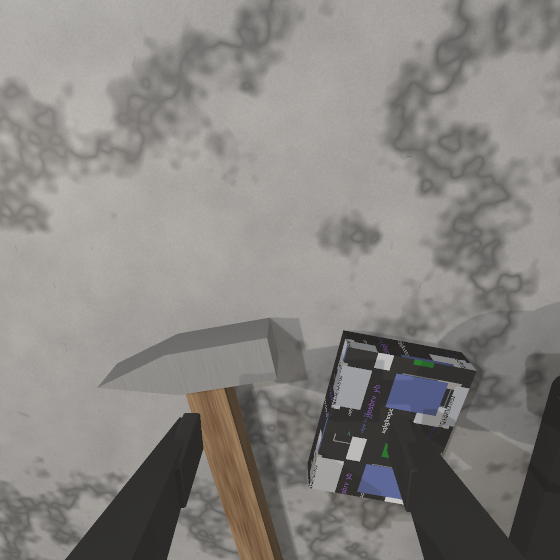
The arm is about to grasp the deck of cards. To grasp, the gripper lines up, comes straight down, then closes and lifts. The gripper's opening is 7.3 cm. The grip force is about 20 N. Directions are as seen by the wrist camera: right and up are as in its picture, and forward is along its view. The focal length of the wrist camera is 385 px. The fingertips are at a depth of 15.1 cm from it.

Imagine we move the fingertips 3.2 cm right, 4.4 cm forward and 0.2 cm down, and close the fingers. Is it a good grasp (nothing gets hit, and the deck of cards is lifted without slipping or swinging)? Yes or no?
No

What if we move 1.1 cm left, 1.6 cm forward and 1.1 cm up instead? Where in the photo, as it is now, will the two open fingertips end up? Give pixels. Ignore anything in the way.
(183, 391) and (351, 393)

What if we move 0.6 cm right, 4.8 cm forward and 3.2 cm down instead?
(232, 456) and (373, 458)

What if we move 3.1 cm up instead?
(202, 352) and (388, 353)

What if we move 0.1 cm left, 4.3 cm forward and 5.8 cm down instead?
(217, 512) and (362, 514)
